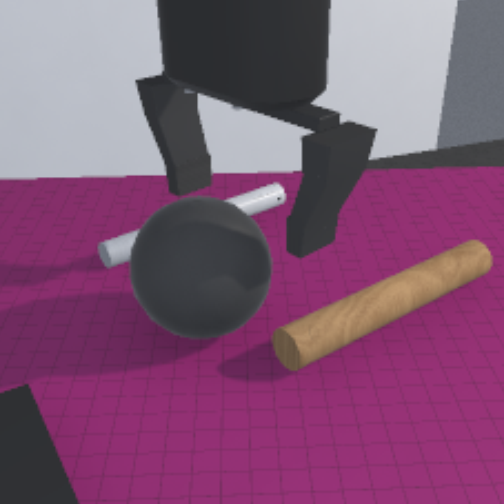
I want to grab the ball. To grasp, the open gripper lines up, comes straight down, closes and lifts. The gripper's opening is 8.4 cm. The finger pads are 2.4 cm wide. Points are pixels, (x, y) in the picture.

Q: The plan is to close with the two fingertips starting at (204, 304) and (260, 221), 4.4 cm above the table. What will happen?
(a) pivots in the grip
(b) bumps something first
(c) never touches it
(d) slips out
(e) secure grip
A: e
